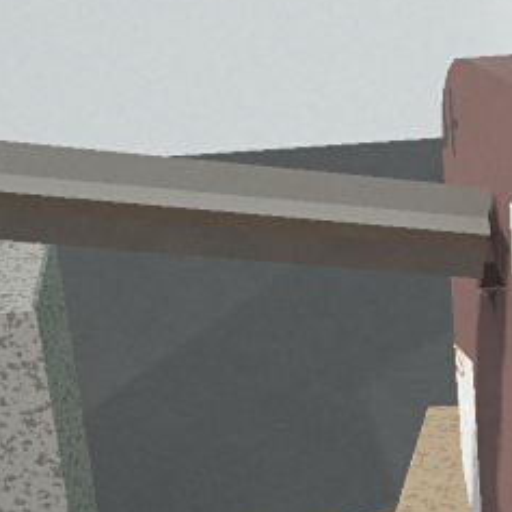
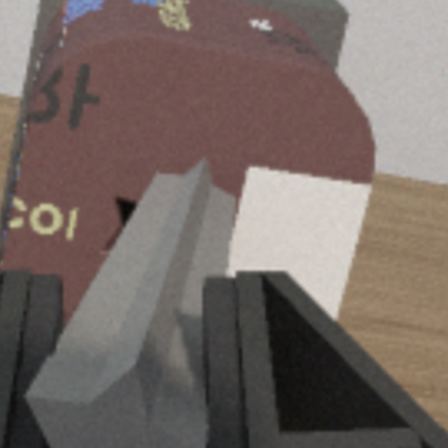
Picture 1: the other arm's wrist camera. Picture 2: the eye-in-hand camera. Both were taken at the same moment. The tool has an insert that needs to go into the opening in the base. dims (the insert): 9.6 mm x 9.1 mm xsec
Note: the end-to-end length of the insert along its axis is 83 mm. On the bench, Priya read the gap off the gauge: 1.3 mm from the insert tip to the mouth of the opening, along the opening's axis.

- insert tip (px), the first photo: (483, 233)
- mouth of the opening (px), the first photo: (487, 271)
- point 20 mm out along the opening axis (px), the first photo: (303, 294)
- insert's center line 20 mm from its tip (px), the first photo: (289, 215)
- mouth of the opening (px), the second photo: (148, 232)
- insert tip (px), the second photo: (192, 198)
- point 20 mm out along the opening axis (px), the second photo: (158, 304)
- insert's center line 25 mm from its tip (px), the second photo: (178, 239)
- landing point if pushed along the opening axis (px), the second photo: (191, 194)
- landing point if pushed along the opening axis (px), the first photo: (495, 231)

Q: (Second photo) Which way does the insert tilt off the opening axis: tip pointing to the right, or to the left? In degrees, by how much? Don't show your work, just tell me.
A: 6 degrees right

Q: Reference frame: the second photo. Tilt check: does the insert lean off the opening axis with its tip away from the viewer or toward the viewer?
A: away

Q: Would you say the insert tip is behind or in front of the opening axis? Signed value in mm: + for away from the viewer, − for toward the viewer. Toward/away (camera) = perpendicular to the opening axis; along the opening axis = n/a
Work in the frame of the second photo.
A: -4

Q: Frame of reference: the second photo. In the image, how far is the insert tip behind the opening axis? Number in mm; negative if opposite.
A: -4

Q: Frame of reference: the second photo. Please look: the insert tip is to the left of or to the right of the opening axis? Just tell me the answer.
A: right

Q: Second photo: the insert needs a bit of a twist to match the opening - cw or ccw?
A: cw

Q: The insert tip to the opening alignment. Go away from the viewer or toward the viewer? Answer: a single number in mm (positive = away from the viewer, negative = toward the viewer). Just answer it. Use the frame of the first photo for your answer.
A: +5

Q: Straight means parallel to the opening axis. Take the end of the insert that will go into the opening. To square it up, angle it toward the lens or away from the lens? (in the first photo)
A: Away from the lens

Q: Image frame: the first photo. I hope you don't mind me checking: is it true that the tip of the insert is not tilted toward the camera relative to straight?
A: No
